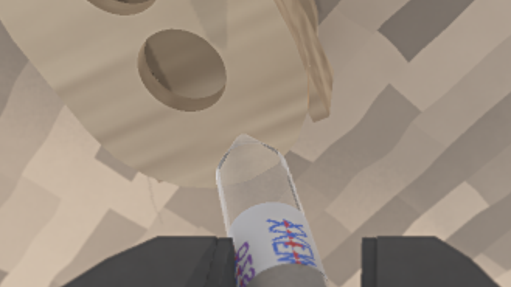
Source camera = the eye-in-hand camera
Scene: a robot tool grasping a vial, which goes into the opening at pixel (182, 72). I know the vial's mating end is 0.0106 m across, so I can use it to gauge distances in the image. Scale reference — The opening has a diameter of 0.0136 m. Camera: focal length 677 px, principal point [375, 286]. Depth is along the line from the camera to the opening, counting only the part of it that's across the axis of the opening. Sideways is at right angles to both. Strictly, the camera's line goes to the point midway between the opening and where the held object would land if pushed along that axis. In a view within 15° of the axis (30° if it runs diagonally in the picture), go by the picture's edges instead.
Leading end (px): [243, 141]
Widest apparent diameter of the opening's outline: 94 px
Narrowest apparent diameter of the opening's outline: 76 px
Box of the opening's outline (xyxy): [137, 29, 226, 111]
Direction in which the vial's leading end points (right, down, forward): [-0.27, -0.66, 0.70]
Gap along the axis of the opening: 6.2 mm
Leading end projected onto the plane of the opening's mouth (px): [249, 121]
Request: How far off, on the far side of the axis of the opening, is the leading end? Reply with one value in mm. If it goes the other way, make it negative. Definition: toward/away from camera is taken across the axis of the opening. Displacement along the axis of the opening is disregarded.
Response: 3.6
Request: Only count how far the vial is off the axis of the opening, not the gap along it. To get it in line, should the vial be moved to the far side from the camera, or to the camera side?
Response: To the camera side, 3.6 mm.
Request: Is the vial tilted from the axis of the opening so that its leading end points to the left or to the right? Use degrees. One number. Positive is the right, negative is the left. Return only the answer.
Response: -14
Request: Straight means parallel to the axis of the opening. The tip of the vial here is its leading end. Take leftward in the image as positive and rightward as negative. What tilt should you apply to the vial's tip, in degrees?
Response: -14°
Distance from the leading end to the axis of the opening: 12.6 mm
